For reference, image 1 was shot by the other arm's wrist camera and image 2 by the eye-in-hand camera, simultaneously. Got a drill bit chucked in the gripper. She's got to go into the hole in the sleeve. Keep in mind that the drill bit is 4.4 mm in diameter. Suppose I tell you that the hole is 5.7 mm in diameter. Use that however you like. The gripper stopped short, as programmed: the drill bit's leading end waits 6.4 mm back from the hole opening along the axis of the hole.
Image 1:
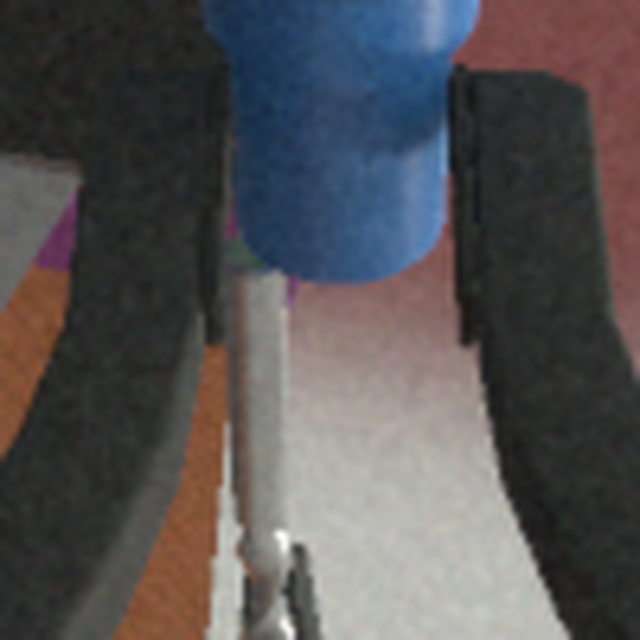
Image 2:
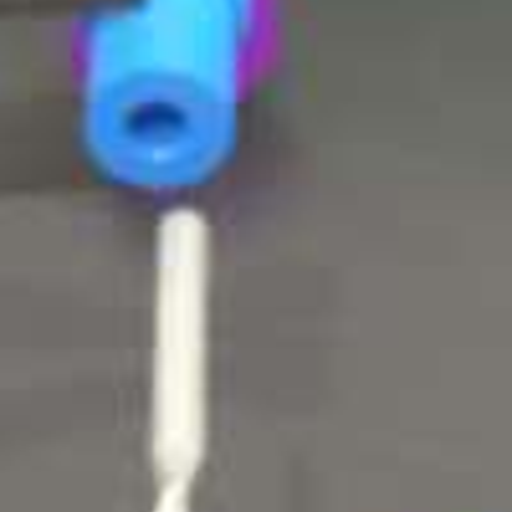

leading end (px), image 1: (253, 249)
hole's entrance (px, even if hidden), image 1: (339, 209)
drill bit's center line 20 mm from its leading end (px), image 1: (259, 442)
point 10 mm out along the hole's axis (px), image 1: (339, 315)
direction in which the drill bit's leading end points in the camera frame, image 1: [0.00, -0.80, -0.60]
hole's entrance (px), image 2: (158, 129)
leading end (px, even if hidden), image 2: (183, 225)
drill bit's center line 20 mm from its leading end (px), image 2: (179, 384)
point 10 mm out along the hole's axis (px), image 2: (154, 202)
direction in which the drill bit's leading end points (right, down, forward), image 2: [0.03, -0.79, 0.62]
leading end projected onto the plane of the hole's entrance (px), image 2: (185, 180)
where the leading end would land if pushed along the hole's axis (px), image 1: (250, 180)
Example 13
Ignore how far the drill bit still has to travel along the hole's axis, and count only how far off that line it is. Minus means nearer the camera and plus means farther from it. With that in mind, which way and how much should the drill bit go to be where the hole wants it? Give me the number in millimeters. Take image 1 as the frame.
-2.9 mm
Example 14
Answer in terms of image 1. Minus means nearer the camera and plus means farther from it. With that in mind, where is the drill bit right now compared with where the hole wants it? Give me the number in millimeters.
+2.9 mm
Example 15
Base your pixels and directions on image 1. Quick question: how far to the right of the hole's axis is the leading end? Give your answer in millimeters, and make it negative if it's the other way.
-5.8
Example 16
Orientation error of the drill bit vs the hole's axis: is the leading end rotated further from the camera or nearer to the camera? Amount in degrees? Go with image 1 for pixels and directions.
0°
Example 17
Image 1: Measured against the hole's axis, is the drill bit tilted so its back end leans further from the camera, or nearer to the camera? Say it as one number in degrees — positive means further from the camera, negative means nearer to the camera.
0
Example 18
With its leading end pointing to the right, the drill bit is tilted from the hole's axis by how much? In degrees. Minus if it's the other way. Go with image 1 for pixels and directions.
0
